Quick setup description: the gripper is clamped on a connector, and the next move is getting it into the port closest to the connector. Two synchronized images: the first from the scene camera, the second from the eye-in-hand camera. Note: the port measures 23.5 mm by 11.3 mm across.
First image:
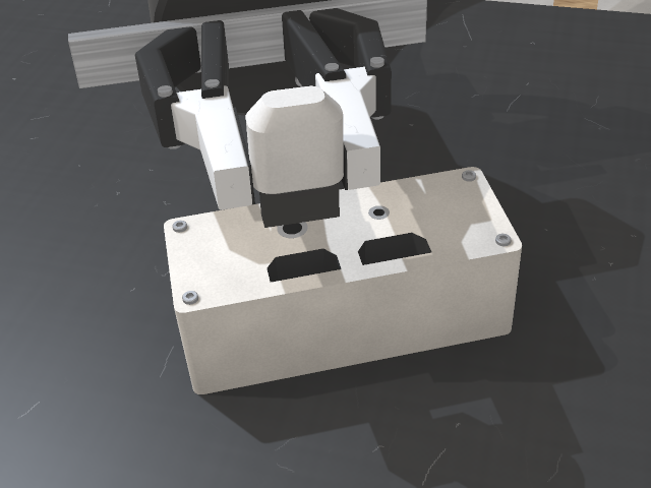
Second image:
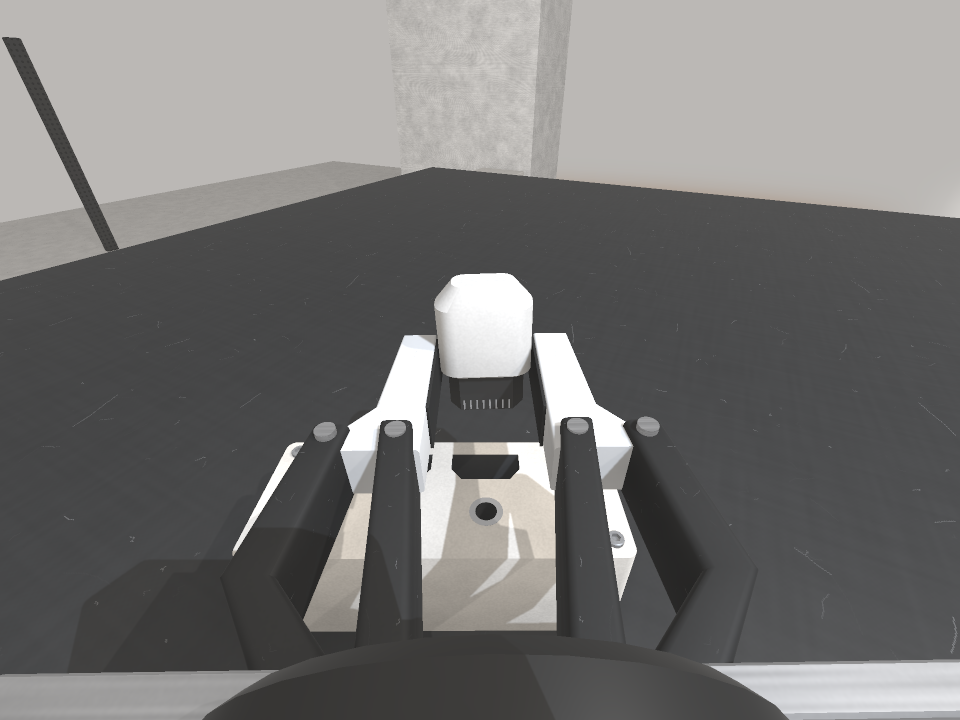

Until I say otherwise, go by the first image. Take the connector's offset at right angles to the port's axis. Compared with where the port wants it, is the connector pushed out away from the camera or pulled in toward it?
Pulled in

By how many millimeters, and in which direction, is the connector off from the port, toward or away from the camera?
4 mm toward the camera

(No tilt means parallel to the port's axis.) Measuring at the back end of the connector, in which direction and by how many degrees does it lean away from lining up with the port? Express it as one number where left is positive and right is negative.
-2°

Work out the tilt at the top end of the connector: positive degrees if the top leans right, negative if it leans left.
+2°

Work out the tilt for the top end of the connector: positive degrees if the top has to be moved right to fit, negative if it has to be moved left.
-2°
